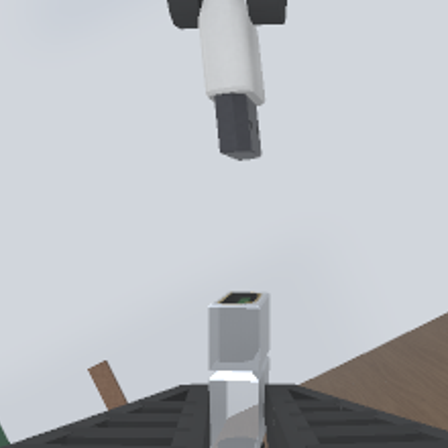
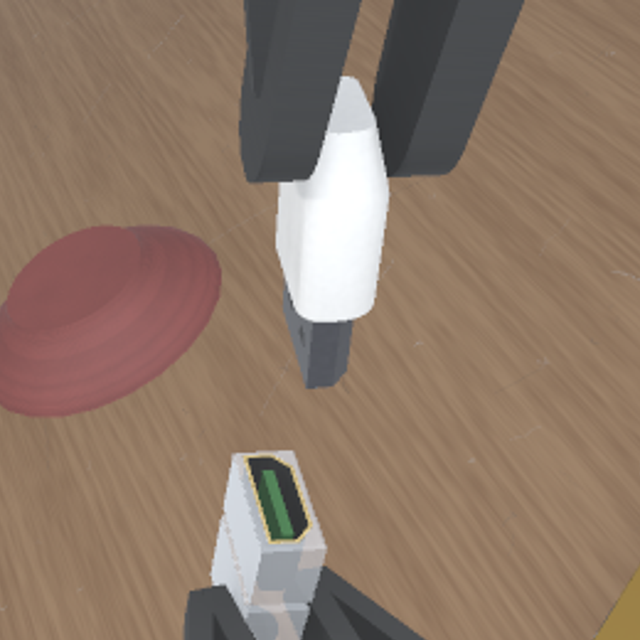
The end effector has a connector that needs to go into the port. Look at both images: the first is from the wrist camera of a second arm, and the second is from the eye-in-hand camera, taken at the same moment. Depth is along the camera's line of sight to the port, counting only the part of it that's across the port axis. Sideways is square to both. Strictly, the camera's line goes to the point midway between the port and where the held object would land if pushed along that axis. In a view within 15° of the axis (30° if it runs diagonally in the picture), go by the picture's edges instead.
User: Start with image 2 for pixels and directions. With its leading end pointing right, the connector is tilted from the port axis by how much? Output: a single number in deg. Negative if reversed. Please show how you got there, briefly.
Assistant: Leading end at [315, 346]
20 mm back along its center line: [332, 179]
If it were straight, that would be at [355, 176]
The difference has a component of 21.7 px left
At about 10.96 px/mm, that's 21.7 / 10.96 = 2.0 mm
Its rear end leans asin(2.0 / 20) = 6° that way, so its leading end points right
So: 6
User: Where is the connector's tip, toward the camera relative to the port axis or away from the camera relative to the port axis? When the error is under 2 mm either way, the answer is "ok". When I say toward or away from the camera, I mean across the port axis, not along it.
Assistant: ok
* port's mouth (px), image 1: [241, 297]
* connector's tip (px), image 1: [243, 155]
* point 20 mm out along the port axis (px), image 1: [242, 172]
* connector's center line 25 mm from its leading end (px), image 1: [227, 7]
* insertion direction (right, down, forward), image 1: [0.00, 0.98, 0.18]
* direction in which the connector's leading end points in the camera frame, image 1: [0.10, 0.98, 0.16]
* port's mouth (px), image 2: [278, 497]
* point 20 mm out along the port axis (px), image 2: [309, 366]
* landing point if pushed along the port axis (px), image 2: [279, 496]
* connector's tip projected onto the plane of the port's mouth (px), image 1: [242, 297]
